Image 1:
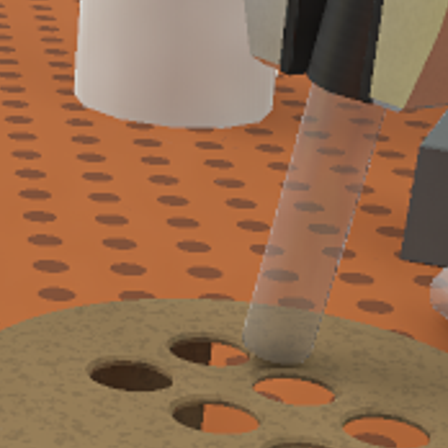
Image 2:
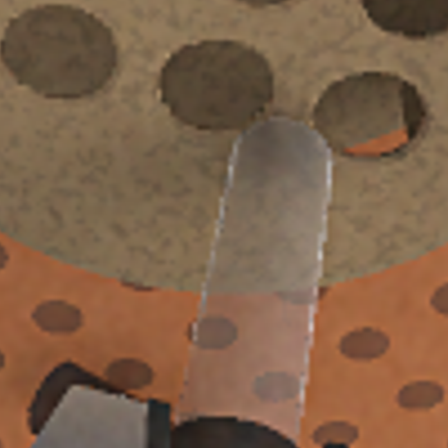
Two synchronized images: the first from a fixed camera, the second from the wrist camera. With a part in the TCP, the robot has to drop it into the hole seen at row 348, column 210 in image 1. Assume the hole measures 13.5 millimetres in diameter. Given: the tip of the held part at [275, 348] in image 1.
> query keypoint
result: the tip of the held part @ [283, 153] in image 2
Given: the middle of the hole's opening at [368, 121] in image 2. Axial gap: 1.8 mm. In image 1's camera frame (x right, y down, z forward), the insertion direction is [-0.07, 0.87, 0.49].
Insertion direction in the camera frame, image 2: [0.00, -0.53, 0.85]
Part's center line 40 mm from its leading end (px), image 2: [238, 421]
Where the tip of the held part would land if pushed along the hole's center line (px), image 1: [273, 358]
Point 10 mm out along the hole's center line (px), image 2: [376, 177]
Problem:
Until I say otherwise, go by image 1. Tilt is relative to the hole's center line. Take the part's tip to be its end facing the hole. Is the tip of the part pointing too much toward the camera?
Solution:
No
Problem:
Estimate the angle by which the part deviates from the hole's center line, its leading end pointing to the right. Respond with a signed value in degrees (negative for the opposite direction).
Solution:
-7.5
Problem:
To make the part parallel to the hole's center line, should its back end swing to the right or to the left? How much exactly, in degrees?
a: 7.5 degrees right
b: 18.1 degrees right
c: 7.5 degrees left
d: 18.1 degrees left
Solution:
c
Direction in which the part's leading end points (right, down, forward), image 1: [-0.19, 0.82, 0.54]
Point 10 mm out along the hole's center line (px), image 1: [217, 292]
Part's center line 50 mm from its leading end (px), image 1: [362, 52]
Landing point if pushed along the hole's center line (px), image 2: [282, 144]
